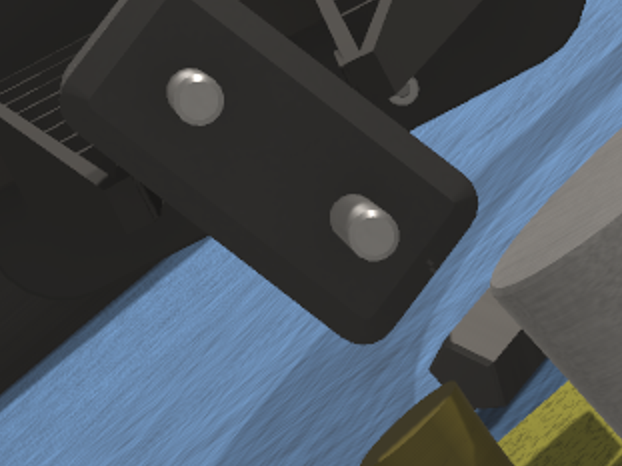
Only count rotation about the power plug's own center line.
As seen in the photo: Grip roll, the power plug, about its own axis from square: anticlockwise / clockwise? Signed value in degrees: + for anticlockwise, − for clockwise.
25
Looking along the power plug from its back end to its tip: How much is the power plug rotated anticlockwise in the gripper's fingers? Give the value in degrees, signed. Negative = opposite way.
-25
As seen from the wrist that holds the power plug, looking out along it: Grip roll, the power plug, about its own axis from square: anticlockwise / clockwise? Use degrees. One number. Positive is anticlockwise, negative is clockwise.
-25
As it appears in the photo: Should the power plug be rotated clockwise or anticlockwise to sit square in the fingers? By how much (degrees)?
25 degrees clockwise
